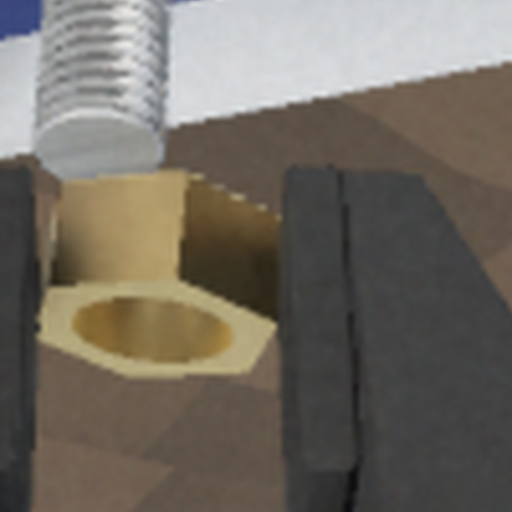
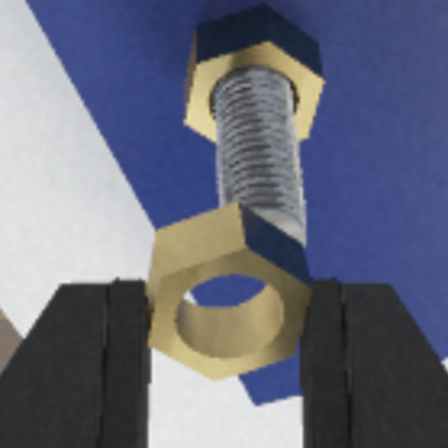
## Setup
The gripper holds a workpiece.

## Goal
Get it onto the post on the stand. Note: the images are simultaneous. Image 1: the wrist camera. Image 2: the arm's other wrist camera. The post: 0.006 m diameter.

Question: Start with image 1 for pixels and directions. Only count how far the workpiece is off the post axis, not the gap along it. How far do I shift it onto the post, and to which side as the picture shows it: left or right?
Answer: 3.0 mm to the left
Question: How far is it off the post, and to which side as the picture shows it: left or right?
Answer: 3.0 mm to the right
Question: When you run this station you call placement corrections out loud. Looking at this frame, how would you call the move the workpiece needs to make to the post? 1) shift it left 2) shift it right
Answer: 1
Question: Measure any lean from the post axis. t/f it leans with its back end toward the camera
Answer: false
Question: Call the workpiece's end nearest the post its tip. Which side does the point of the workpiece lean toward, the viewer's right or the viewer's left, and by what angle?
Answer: The viewer's right, 3°
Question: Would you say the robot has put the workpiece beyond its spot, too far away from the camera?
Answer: Yes
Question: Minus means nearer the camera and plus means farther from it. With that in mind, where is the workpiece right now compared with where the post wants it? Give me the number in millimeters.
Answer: +0.7 mm
